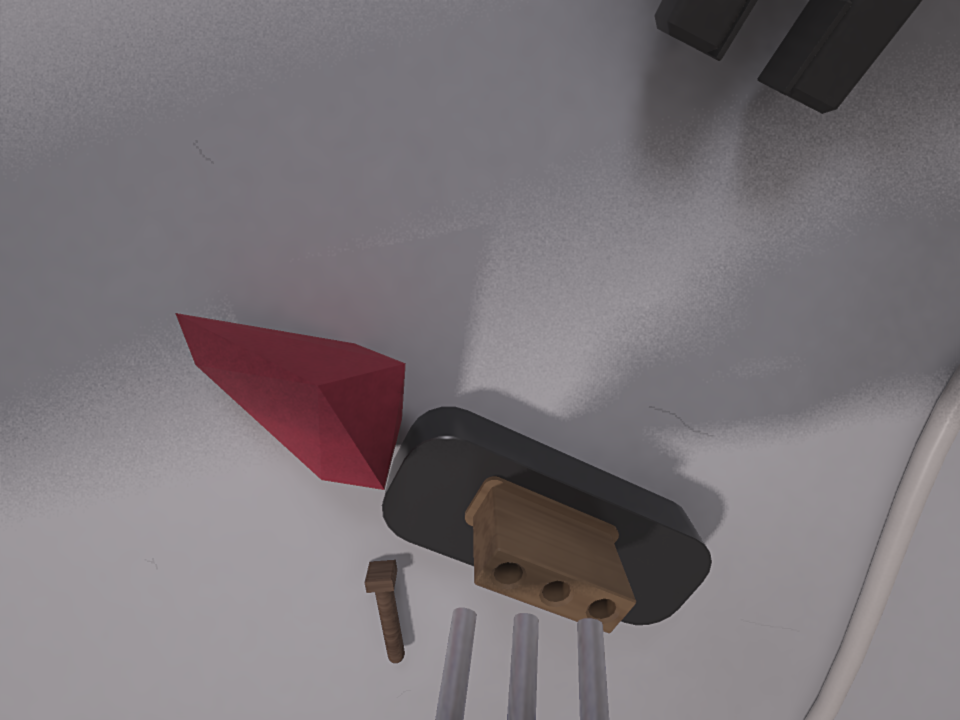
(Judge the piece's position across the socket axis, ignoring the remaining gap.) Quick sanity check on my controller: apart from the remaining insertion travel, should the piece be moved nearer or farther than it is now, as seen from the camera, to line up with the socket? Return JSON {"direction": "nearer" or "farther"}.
{"direction": "farther"}
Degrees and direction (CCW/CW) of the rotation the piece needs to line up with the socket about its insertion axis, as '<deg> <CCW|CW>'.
31 CW
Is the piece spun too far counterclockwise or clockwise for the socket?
Counterclockwise
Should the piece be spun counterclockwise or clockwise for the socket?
Clockwise
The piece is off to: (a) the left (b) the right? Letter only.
a
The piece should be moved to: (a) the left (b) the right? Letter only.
b
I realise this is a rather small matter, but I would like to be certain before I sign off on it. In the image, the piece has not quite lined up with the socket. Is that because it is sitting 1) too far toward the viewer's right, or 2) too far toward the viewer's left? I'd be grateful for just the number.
2
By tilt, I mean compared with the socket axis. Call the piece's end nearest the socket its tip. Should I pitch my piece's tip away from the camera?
Yes.
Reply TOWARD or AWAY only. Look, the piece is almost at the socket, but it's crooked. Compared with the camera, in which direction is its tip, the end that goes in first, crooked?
TOWARD
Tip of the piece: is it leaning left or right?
Right.
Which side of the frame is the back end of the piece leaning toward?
Left
